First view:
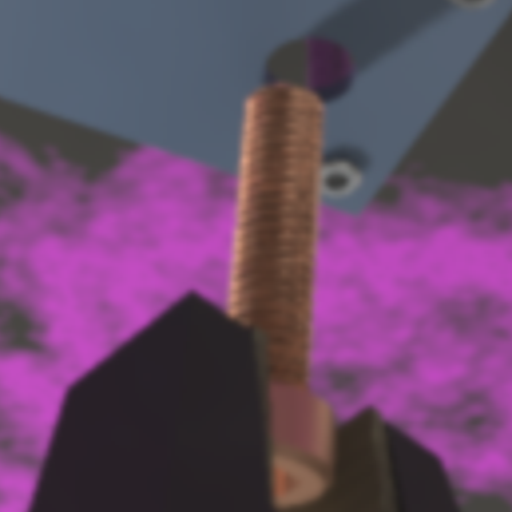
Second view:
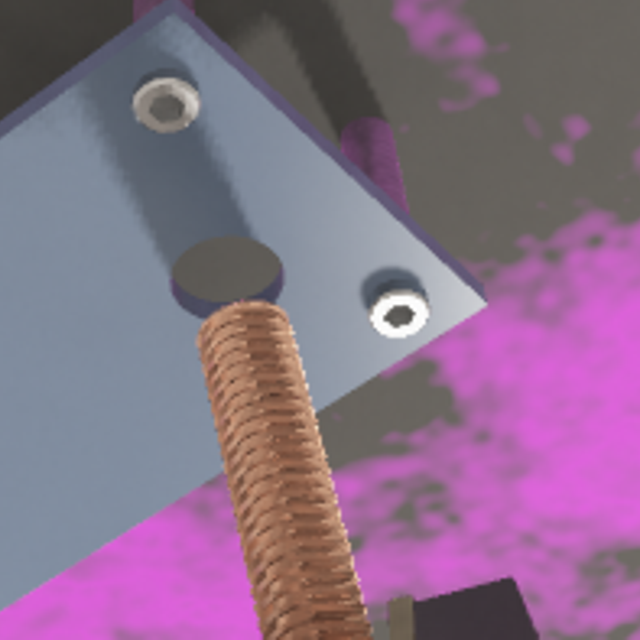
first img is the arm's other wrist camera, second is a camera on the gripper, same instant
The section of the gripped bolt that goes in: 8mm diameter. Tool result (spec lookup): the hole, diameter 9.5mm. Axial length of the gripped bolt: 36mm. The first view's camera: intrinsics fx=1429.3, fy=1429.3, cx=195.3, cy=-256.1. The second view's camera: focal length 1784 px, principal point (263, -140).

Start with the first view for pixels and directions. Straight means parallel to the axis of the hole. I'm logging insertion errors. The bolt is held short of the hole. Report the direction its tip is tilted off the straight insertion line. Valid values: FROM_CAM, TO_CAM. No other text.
TO_CAM
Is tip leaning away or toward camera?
toward
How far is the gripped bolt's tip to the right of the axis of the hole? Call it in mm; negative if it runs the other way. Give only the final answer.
-2.6
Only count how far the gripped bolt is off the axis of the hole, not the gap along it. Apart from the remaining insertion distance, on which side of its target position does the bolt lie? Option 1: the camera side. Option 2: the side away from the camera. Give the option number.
2
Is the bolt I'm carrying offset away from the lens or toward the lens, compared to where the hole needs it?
It's offset away from the lens.
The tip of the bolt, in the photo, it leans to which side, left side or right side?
right
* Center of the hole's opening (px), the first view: (310, 71)
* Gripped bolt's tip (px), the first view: (285, 104)
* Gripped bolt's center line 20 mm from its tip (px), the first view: (272, 291)
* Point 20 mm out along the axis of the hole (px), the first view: (317, 230)
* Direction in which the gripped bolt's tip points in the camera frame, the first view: [0.11, -0.67, 0.73]
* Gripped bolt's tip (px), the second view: (242, 328)
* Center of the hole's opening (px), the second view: (227, 279)
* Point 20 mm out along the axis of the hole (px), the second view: (241, 474)
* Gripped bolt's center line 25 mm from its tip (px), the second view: (311, 613)
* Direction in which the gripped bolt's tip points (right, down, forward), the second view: [-0.20, -0.62, 0.76]
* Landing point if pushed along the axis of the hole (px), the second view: (241, 309)
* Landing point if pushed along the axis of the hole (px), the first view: (284, 89)
